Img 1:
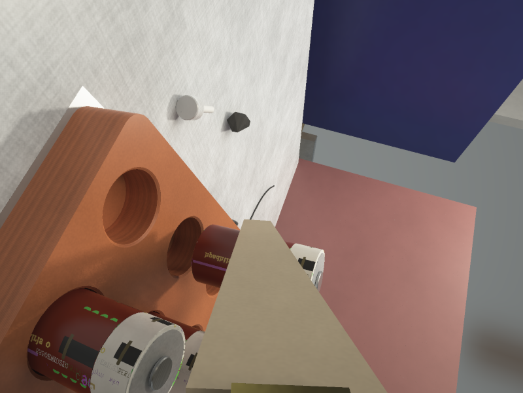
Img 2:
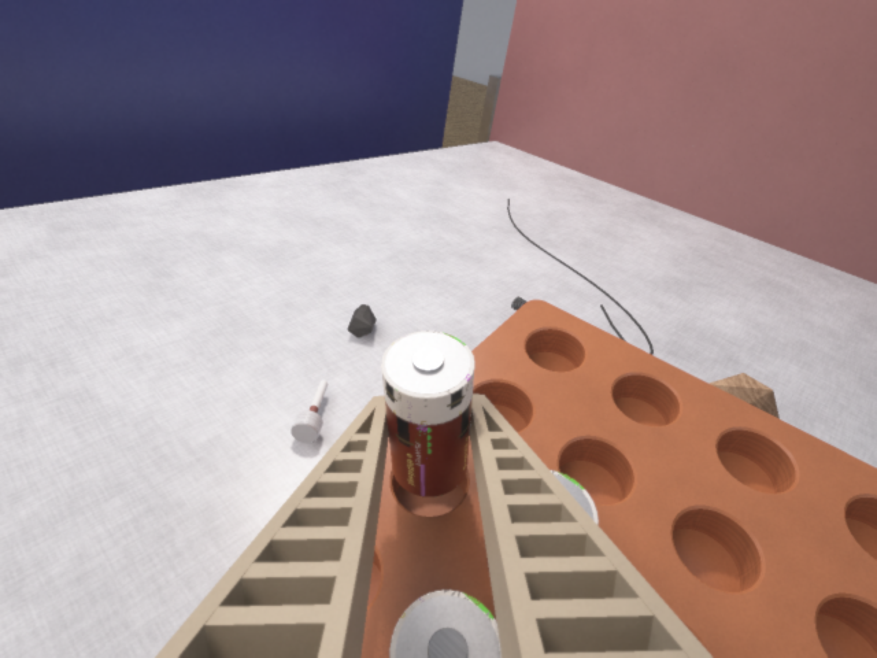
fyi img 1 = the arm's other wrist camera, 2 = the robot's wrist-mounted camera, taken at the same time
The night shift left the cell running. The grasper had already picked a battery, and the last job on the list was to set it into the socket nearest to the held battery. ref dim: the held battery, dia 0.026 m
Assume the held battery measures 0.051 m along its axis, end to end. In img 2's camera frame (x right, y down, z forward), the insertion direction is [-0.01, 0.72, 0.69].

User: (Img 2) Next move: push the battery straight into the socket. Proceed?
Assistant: Yes. It's lined up and straight, so slide it straight in.
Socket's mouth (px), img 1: (186, 247)
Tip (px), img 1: (206, 252)
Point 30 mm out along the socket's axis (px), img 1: (246, 264)
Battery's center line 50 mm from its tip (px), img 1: (316, 281)
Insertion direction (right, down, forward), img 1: [-0.91, -0.20, 0.36]
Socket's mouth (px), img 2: (429, 479)
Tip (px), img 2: (429, 463)
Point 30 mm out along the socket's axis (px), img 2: (429, 430)
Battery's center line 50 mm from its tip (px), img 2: (428, 361)
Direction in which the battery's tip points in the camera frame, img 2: [0.00, 0.74, 0.67]
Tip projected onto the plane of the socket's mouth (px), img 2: (429, 478)
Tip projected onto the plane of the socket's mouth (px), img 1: (186, 247)
